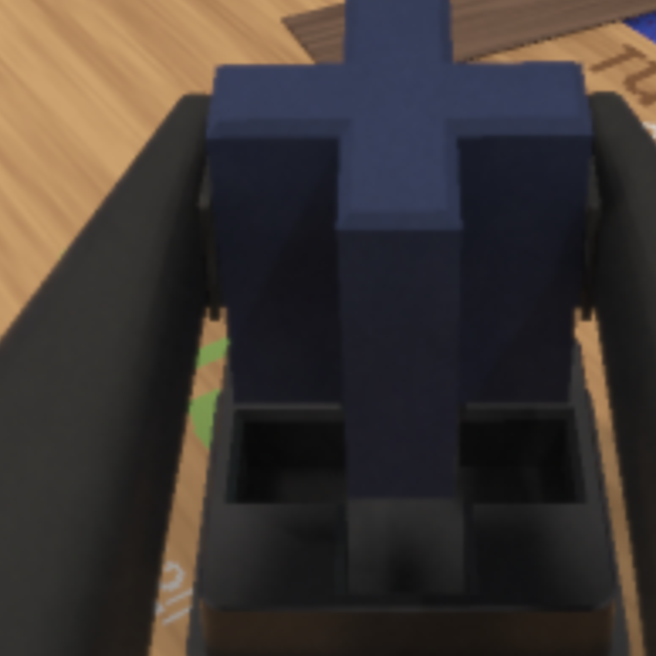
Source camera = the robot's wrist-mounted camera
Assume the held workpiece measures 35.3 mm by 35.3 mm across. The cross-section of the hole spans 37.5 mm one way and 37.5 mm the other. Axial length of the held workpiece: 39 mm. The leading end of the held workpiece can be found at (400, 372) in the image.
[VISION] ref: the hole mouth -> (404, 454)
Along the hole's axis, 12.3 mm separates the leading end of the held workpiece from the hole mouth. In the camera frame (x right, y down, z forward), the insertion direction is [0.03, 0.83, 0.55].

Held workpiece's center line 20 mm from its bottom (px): (399, 240)
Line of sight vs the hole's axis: 45°
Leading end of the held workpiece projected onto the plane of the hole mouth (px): (401, 453)
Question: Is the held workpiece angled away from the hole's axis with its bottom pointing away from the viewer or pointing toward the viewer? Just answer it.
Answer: Away
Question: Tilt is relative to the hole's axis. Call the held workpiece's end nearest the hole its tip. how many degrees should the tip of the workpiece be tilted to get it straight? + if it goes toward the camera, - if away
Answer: +6°
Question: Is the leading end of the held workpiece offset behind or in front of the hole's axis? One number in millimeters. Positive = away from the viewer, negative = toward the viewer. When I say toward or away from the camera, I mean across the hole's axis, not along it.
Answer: 0.1
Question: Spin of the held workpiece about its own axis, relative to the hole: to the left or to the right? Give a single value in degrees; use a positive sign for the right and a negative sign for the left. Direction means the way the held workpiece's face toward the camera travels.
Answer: 0
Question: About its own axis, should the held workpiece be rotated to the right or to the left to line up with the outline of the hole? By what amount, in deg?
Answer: 0°
